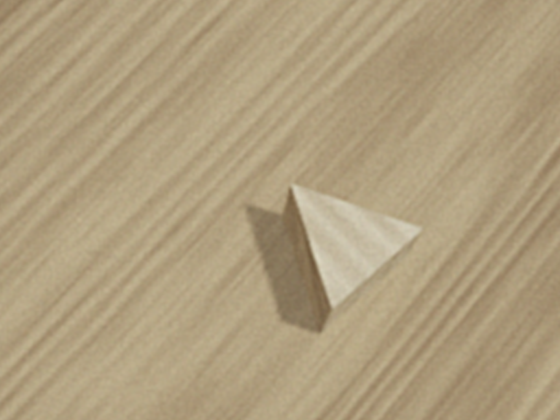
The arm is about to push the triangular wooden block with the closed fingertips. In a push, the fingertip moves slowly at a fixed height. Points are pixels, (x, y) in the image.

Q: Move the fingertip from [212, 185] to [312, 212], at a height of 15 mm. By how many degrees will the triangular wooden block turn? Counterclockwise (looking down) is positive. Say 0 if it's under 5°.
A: -24
